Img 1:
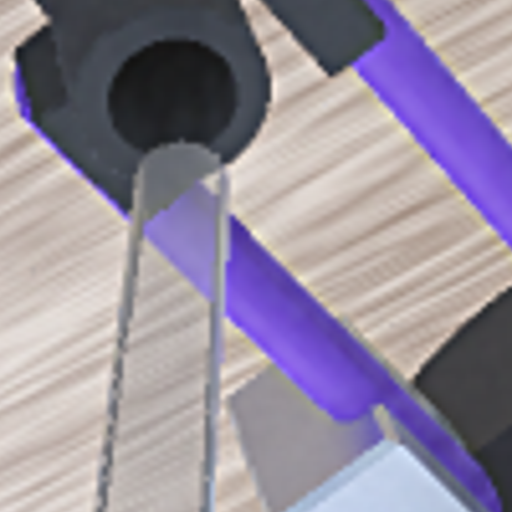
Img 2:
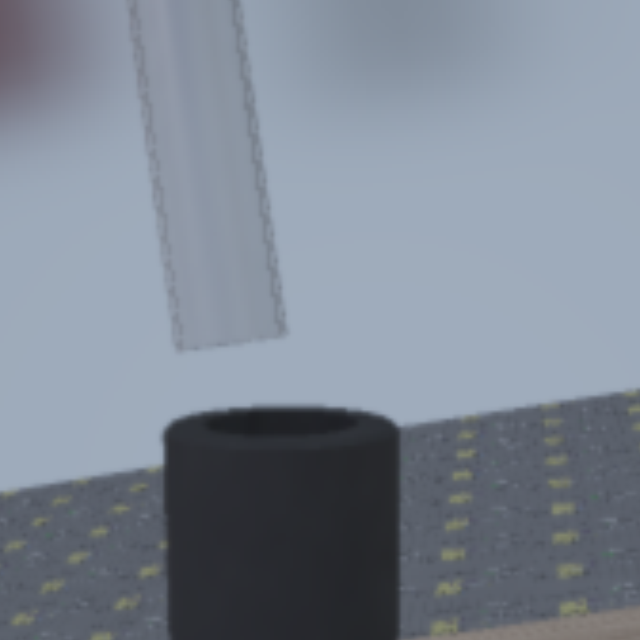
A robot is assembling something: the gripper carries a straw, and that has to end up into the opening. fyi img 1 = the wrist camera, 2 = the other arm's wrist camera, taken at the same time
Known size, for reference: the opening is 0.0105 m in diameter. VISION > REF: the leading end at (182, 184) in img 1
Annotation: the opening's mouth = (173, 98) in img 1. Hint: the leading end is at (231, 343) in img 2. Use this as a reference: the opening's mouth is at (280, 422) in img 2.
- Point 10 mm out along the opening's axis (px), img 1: (192, 156)
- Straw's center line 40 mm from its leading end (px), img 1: (156, 479)
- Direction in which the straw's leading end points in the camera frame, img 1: [0.01, -0.55, 0.84]
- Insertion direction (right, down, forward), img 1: [-0.18, -0.55, 0.81]
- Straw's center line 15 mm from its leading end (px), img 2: (199, 117)
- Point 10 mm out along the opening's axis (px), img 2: (279, 274)
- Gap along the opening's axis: 6 mm
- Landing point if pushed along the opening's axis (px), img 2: (233, 432)
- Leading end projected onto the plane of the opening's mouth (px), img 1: (171, 150)
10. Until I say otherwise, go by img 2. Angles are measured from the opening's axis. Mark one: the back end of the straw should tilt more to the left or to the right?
right
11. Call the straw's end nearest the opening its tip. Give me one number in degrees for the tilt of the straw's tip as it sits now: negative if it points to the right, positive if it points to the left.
-8°
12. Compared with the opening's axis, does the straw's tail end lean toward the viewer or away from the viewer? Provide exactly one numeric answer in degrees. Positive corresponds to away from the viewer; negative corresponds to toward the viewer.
8
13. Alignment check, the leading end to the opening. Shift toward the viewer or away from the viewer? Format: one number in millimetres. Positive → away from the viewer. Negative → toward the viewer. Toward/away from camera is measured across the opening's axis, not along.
3
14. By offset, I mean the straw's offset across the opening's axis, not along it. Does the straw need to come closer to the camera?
No.
